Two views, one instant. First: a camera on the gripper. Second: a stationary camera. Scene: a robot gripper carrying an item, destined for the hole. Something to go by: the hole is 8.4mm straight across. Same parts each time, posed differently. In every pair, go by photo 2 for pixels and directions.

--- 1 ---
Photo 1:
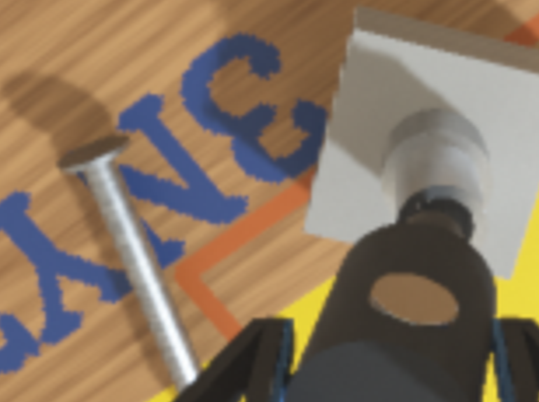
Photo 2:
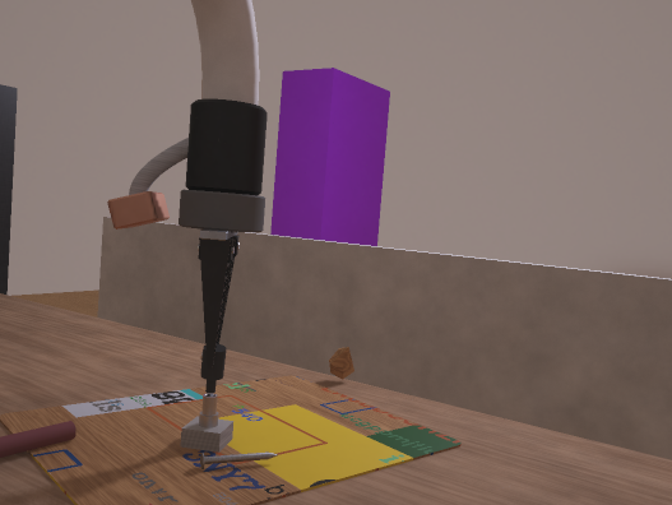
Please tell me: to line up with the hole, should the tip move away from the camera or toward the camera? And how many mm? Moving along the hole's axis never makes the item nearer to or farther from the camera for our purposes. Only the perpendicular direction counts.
away, 1 mm
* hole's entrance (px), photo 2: (210,395)
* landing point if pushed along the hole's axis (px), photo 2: (210,395)
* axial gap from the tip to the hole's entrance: 4 mm

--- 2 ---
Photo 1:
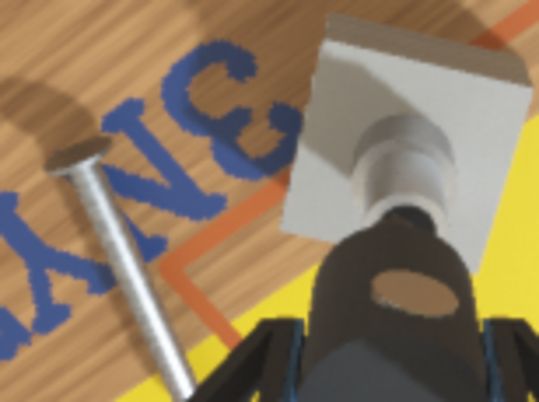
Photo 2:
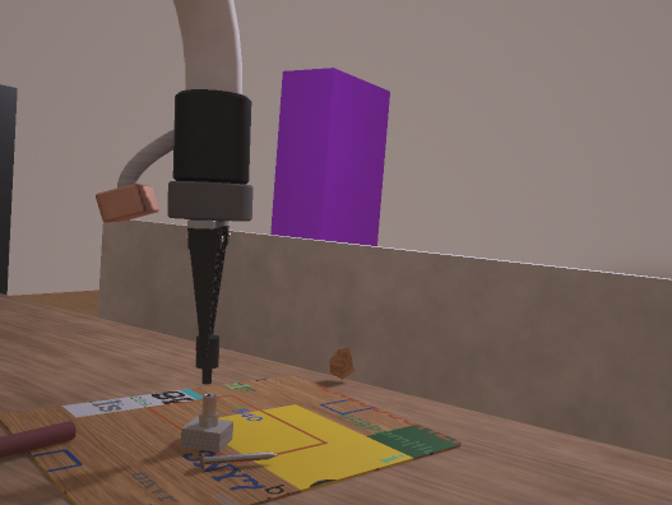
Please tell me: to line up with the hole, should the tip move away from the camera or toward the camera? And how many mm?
away, 1 mm
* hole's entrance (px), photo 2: (210,395)
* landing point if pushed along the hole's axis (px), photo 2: (205,395)
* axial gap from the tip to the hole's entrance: 11 mm

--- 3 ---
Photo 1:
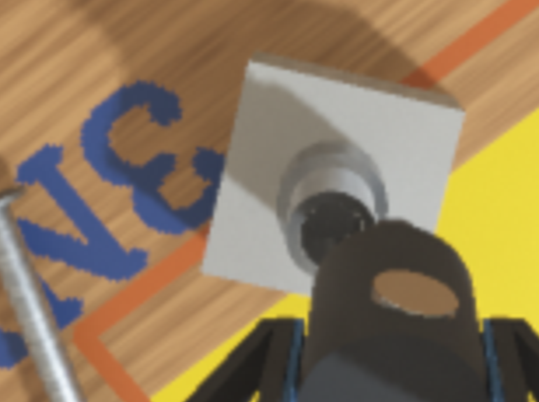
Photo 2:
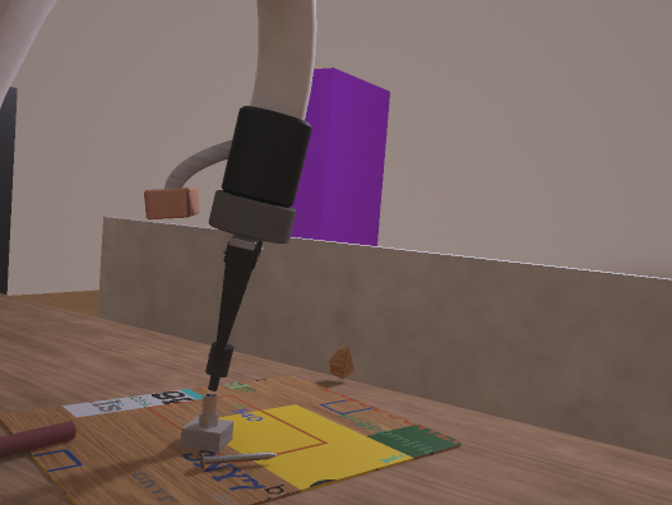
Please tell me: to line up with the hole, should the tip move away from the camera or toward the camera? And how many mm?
toward, 8 mm
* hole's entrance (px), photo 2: (210,395)
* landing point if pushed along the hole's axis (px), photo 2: (212,392)
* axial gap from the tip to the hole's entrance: 3 mm

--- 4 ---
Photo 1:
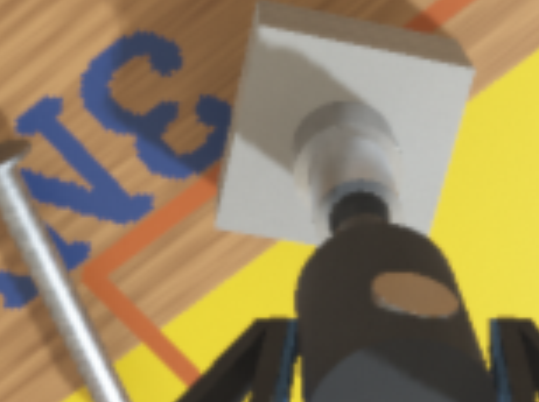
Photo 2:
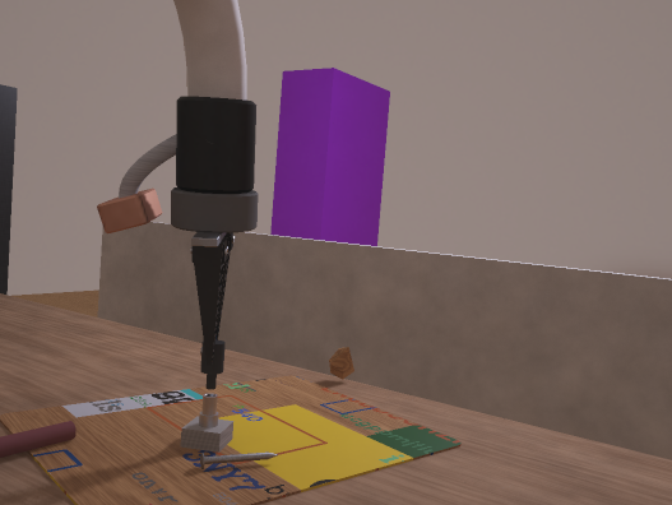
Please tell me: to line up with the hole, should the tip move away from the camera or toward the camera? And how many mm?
0 mm
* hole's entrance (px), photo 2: (210,395)
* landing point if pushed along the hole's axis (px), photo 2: (210,395)
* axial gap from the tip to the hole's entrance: 6 mm

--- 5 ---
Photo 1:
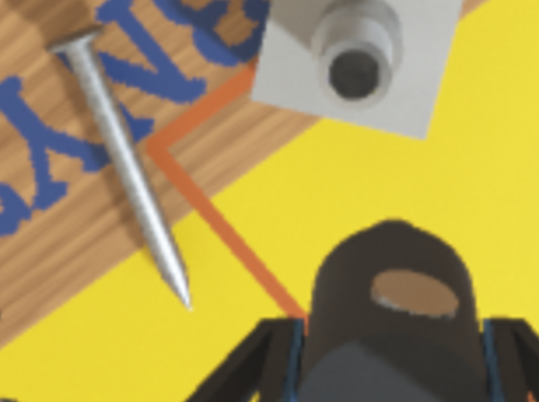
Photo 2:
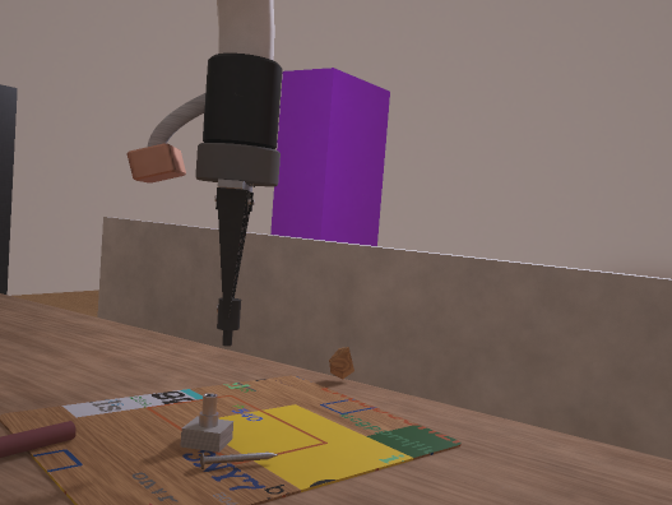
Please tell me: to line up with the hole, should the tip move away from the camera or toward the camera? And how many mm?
toward, 5 mm
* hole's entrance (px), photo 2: (210,395)
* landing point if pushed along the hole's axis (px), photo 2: (223,393)
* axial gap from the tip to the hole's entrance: 42 mm

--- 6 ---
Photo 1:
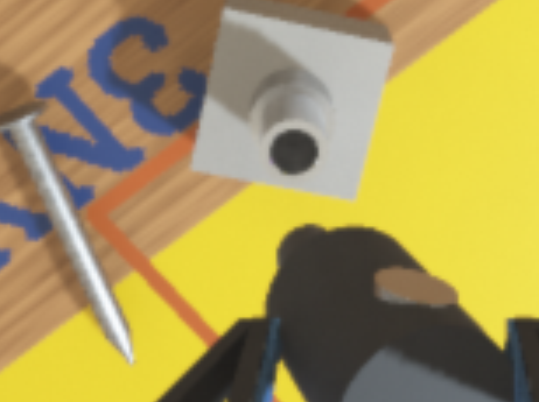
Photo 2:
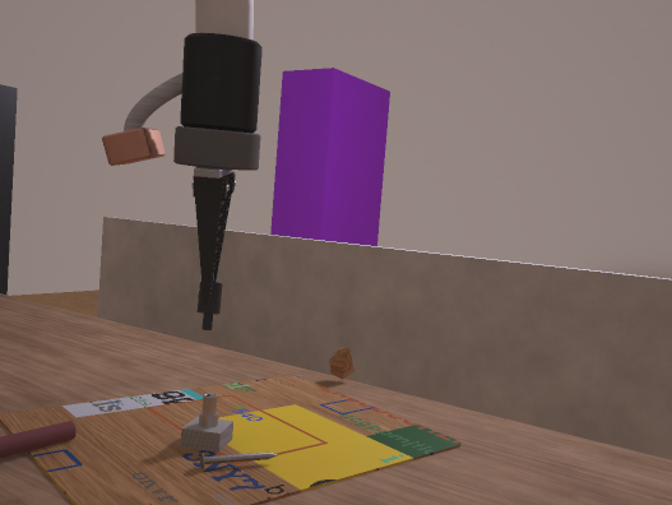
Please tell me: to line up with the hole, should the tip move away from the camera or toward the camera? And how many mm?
toward, 1 mm
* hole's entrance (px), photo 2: (210,395)
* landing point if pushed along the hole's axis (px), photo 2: (202,394)
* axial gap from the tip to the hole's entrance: 55 mm
